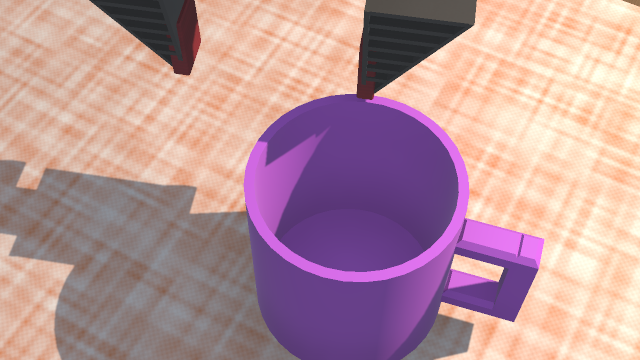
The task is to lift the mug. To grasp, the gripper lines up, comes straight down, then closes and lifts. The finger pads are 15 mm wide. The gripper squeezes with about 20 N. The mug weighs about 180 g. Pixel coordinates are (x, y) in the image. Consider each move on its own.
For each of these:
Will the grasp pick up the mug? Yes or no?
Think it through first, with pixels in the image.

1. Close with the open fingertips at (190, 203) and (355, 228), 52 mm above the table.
Way in: clear.
The fingers overlap it by 24 mm from their tips.
Width at the pads: 4 mm
Once gripped, the pads press on it about 10° from head-on.
Weight: about 180 g
Center of mass: (367, 250), 41 mm horizontally from the middle of where it's gripped
The pads can hold that.
Answer: Yes

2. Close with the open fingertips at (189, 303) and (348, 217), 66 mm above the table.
Way in: clear.
The fingers overlap it by 10 mm from their tips.
Width at the pads: 5 mm
Once gripped, the pads press on it head-on.
Weight: about 180 g
Center of mass: (367, 250), 39 mm horizontally from the middle of where it's gripped
The pads can hold that.
Answer: Yes

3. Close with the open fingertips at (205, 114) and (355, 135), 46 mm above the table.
Way in: a finger hits the mug at (371, 104).
Answer: No

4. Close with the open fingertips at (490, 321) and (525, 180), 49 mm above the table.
Way in: clear.
The fingers overlap it by 15 mm from their tips.
Width at the pads: 13 mm
Once gripped, the pads press on it head-on.
Weight: about 180 g
Center of mass: (367, 250), 50 mm horizontally from the middle of where it's gripped
The pads can hold that.
Answer: Yes

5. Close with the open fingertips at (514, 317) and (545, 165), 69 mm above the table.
Way in: clear.
Between the pads: nothing. They close 5 mm short of it.
Answer: No

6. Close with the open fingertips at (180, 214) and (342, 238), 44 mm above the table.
Way in: clear.
The fingers overlap it by 32 mm from their tips.
Width at the pads: 5 mm
Once gripped, the pads press on it about 10° from head-on.
Weight: about 180 g
Center of mass: (367, 250), 41 mm horizontally from the middle of where it's gripped
The pads can hold that.
Answer: Yes
